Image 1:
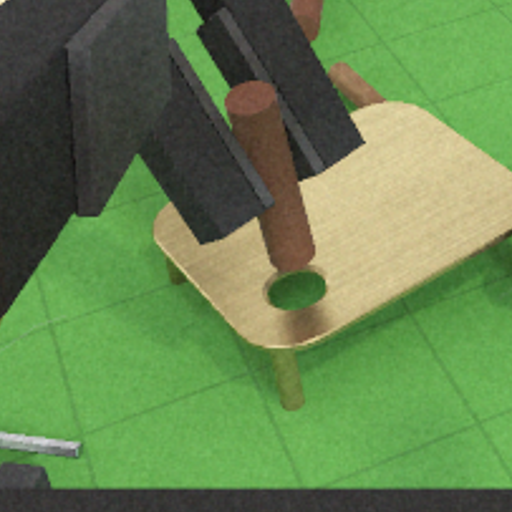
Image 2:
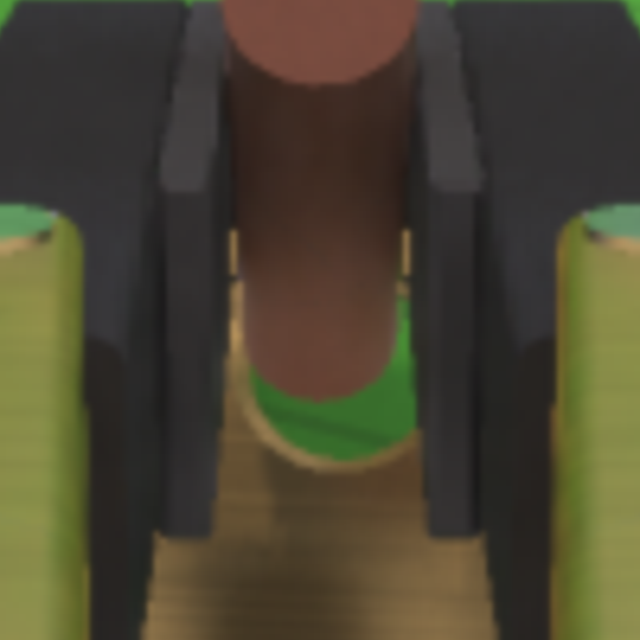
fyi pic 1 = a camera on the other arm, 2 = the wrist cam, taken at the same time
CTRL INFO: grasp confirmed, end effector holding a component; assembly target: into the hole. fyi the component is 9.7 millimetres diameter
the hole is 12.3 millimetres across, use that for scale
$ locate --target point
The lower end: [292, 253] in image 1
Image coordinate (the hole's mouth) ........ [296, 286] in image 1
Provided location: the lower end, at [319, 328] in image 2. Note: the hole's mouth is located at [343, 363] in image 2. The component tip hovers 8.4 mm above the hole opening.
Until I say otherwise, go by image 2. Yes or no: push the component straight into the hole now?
No. Swing the component's upper end 6.8° left and 2.8° towards the camera, pivoting on its lower end. Then guide it straight in.
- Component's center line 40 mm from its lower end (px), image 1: [252, 108]
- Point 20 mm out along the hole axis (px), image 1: [281, 210]
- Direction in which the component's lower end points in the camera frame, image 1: [0.12, 0.79, 0.59]
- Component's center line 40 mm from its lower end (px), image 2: [319, 21]
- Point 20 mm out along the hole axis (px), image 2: [311, 263]
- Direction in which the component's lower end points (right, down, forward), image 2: [0.00, 0.46, 0.89]
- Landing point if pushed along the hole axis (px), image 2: [332, 367]
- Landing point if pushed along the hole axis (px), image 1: [298, 284]
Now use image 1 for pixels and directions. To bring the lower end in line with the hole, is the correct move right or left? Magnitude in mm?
Left, 1 mm
